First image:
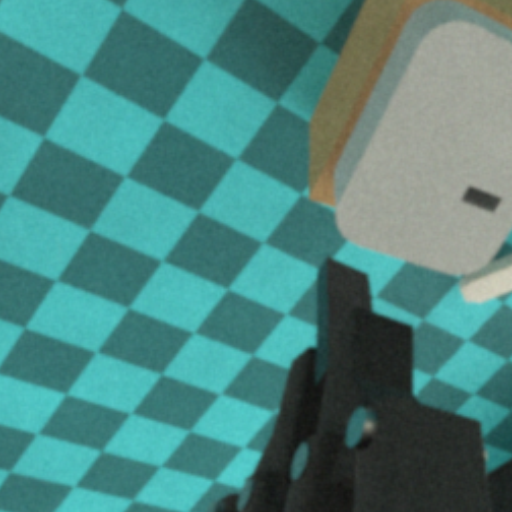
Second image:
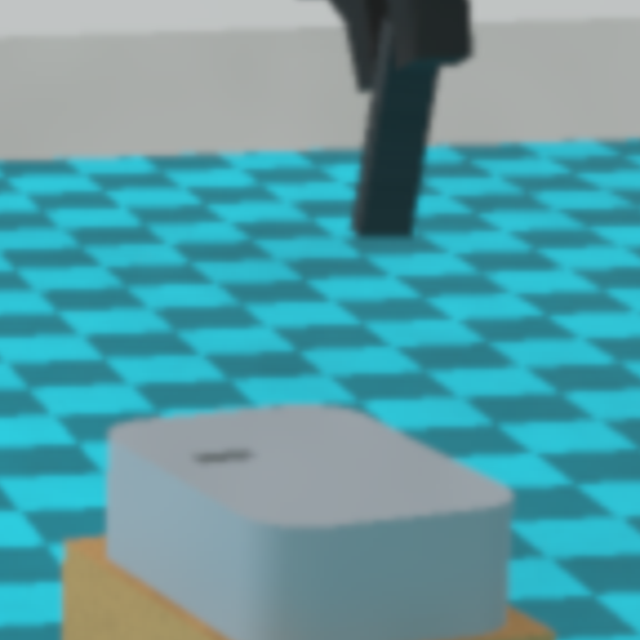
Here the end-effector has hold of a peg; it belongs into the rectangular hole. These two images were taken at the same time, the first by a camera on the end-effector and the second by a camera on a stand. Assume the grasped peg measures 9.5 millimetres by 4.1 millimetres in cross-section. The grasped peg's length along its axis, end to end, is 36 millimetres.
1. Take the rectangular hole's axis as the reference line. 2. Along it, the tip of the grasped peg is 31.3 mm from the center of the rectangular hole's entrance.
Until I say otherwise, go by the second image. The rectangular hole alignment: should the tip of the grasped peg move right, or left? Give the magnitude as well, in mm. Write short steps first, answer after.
Tip at [380, 234], rectangular hole at [224, 456]
Gap along the axis ≈ 31.3 mm
Pushed straight in, it lands at [373, 416]
Its miss has a component of 147.0 px right
Scale that way ≈ 6.19 px/mm
Offset = 147.0 / 6.19 = 23.7 mm
Final answer: Left, 23.7 mm
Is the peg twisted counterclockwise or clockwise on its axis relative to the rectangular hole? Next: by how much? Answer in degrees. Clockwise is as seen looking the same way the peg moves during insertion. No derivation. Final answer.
Clockwise, 6°
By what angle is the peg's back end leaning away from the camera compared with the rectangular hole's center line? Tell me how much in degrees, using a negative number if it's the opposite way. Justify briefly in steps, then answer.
If it were straight, the peg would be seen about 78° from end-on
It's seen about 73° from end-on
Its back end leans 78 - 73 = 5° towards the camera, so its tip points away from the camera
Final answer: -5
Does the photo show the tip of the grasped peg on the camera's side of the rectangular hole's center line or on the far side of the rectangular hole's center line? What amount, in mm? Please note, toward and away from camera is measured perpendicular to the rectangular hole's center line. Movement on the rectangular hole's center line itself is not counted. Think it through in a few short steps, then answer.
The second image: tip at [380, 234], rectangular hole at [224, 456]
The first image: tip at [343, 273], rectangular hole at [481, 199]
Let g be the gap along the axis, d the offset away from the second image's camera, and s the offset to the right in the second image
s ≈ 23.8 mm
In the second image it looks 37.6 mm out along the axis: 0.96 g + 0.27 d - 0.01 s = 37.6
In the first image it looks -32.3 mm across the axis (right is positive): -0.98 d - 0.21 s = -32.3
Solving: g = 31.6 mm, d = 27.9 mm
Final answer: Far side, 27.9 mm
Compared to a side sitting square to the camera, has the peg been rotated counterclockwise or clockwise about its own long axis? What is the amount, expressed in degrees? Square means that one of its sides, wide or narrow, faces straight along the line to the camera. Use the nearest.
Can't tell exactly from this view: somewhere between 14° counterclockwise and 50° counterclockwise. A closer look or another angle would help.
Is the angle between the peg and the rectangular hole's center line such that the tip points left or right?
Left
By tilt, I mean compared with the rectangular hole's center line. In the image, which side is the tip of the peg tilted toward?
Left
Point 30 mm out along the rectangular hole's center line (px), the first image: [510, 267]
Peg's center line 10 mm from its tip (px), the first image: [344, 298]
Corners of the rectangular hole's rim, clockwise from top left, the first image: [469, 185], [502, 198], [493, 212], [460, 200]
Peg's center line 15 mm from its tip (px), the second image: [394, 147]
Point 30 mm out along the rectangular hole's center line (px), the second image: [230, 275]
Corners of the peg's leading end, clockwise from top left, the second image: [349, 229], [402, 230], [412, 238], [358, 237]
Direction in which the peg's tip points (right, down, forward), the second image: [-0.09, 0.94, 0.34]
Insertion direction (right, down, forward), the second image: [0.01, 0.97, 0.25]
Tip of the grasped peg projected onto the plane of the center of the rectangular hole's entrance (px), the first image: [338, 196]
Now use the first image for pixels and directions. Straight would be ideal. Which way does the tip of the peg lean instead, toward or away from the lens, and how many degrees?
Away from the lens, 8°
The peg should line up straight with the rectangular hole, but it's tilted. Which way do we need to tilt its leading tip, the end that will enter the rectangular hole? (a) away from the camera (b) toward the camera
b
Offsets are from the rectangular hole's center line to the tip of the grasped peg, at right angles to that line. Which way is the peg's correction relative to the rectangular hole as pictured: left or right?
Right
